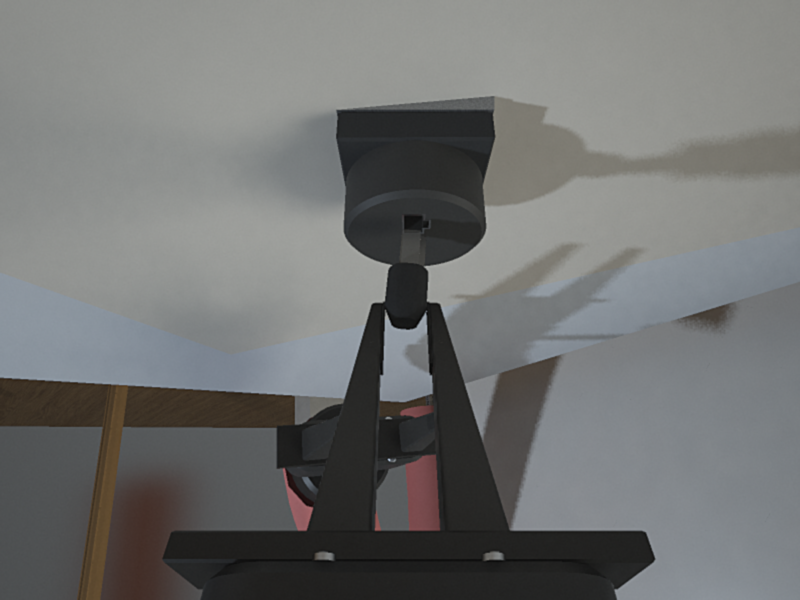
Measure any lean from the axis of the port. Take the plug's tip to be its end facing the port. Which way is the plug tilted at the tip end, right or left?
Right

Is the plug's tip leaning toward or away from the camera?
It's leaning away from the camera.

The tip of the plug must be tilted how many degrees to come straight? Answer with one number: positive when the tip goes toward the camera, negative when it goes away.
+5°

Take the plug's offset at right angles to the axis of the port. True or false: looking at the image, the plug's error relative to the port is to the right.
False
